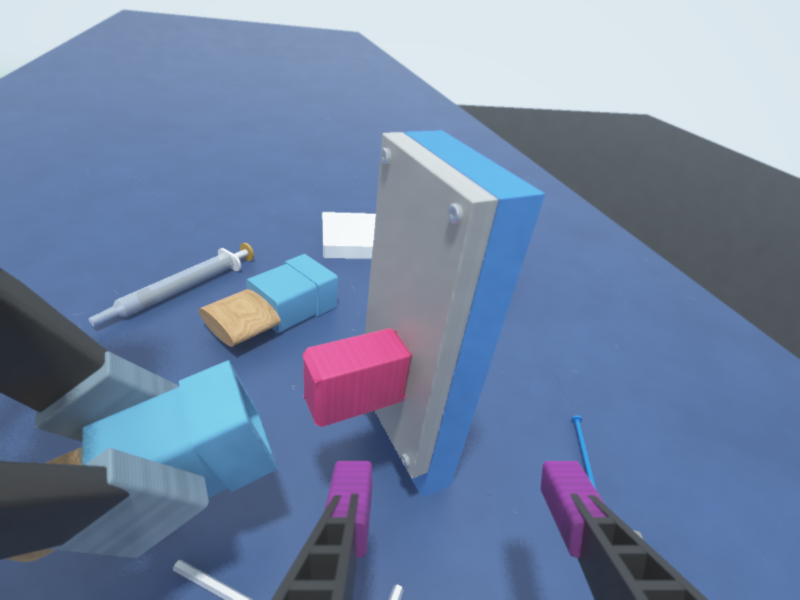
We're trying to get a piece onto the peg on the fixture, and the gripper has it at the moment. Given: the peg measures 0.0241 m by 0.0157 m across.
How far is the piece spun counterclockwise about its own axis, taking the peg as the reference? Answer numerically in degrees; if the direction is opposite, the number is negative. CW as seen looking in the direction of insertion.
-3
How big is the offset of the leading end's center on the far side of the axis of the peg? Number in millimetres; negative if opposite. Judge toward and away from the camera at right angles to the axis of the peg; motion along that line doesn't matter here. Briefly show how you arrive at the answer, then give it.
Leading end at [254, 415], peg at [308, 389]
Gap along the axis ≈ 18.5 mm
Pushed straight on, it lands at [309, 399]
Its miss has a component of 2.2 px farther from the camera
Scale that way ≈ 0.59 px/mm
Offset = 2.2 / 0.59 = 3.7 mm
=> +3.7
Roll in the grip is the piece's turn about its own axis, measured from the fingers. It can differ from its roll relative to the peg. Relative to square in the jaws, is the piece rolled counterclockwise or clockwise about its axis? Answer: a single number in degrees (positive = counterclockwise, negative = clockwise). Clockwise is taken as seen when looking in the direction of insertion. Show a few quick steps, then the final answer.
Across its leading end, its midline runs from [244, 387] to [264, 447]
Square in the fingers, that would run from [244, 387] to [264, 447]
So it's rolled about 0°
=> 0
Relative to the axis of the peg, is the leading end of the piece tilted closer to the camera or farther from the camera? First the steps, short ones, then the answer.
If it were straight, the piece would be seen about 85° from end-on
It's seen about 96° from end-on
Its rear end leans 96 - 85 = 11° farther from the camera, so its leading end points closer to the camera
=> Closer
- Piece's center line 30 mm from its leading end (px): [159, 459]
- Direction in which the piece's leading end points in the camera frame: [0.88, -0.38, 0.28]
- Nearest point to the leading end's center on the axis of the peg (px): [252, 405]
